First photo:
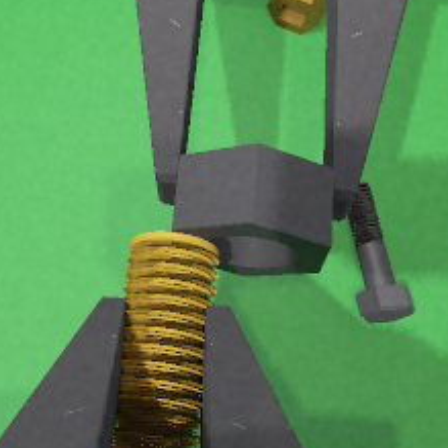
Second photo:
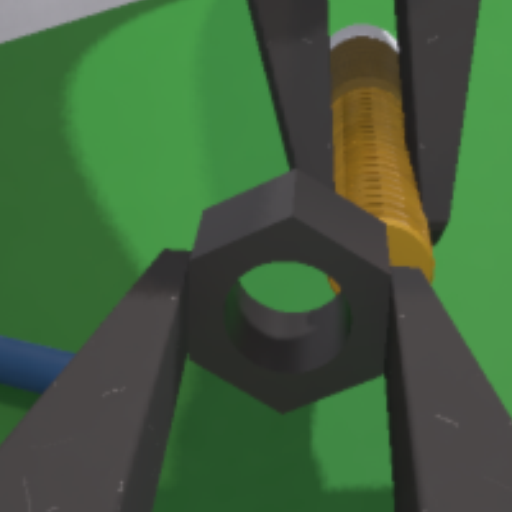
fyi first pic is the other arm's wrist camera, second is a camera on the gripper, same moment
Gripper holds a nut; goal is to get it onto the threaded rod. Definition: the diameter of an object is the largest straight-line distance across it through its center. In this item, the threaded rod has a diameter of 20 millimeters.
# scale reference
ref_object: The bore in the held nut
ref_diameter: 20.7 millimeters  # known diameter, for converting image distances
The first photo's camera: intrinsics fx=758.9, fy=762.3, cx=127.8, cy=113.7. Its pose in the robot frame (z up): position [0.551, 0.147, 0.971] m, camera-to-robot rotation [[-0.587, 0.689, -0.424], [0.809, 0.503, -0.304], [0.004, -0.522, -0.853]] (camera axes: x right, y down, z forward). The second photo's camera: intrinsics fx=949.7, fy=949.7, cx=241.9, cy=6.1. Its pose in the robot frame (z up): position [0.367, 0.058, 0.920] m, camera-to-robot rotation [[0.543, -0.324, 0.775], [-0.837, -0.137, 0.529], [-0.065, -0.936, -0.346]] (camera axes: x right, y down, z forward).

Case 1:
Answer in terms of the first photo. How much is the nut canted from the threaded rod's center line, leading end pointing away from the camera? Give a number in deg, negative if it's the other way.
0
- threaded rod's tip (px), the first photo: [174, 246]
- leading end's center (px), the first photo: [248, 252]
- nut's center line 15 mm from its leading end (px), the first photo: [252, 187]
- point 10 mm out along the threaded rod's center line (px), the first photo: [179, 202]
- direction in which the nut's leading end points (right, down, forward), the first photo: [-0.14, 0.88, -0.45]
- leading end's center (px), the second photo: [291, 261]
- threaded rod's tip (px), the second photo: [379, 269]
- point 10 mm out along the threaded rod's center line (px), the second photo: [382, 302]
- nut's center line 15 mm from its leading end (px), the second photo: [287, 311]
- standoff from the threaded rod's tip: 0.2 mm
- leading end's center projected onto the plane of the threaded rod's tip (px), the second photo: [291, 261]
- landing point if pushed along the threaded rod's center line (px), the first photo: [248, 253]
